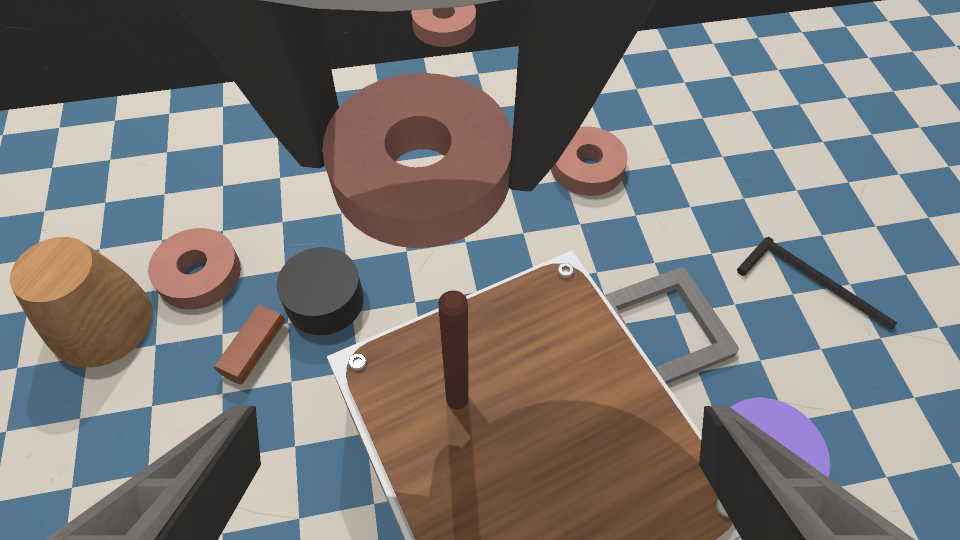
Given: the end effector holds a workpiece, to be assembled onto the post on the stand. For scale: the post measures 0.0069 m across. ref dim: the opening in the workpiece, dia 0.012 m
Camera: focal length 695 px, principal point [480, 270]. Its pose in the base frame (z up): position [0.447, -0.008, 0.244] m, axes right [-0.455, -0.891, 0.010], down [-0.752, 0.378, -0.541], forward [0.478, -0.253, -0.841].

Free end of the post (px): [452, 300]
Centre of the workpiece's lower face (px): [421, 173]
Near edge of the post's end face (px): [453, 308]
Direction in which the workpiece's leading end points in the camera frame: [0.00, 0.51, 0.86]
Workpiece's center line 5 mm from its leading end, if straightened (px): [420, 155]
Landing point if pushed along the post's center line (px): [431, 277]
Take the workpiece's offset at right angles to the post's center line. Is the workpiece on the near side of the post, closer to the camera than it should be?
No
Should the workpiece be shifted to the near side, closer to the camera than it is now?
Yes
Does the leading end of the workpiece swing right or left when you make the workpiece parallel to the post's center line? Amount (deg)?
Left, 1°
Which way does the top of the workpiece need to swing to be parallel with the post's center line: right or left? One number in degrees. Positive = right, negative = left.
1
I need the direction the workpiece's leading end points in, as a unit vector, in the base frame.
[0.03, -0.03, -1.00]
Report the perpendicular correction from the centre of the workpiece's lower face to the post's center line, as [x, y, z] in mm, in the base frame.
[-7.8, -1.8, 0.0]
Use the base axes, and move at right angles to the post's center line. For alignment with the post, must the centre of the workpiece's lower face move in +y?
No
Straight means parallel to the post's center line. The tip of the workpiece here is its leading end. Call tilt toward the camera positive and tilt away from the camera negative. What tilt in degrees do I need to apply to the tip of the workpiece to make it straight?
+2°
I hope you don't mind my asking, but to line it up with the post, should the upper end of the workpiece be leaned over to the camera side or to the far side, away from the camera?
Far side
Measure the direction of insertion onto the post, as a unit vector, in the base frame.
[0.00, 0.00, -1.00]
